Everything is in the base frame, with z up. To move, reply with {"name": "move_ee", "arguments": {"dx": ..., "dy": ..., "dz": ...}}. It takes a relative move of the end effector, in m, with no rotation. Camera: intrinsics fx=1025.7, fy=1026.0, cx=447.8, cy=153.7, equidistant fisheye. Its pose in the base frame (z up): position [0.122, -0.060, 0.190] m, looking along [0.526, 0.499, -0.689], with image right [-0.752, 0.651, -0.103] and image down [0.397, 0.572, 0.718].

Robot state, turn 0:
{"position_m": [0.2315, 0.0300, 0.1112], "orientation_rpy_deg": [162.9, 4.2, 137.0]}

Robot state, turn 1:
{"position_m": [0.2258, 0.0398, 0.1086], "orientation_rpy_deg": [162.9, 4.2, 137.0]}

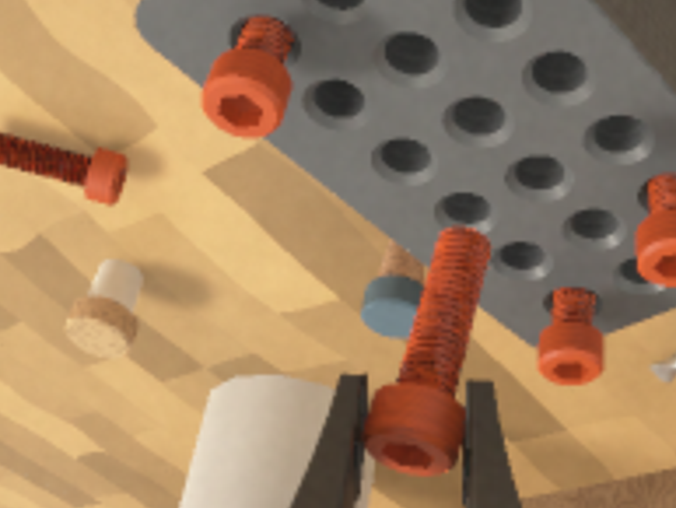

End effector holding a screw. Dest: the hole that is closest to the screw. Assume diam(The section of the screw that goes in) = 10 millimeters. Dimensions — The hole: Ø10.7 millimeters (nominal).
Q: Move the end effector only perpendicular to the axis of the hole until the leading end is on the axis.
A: {"name": "move_ee", "arguments": {"dx": 0.0003, "dy": 0.0000, "dz": 0.0000}}
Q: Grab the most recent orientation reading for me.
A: [162.9, 4.2, 137.0]
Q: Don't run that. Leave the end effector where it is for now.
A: {"name": "move_ee", "arguments": {"dx": 0.0000, "dy": 0.0000, "dz": 0.0000}}
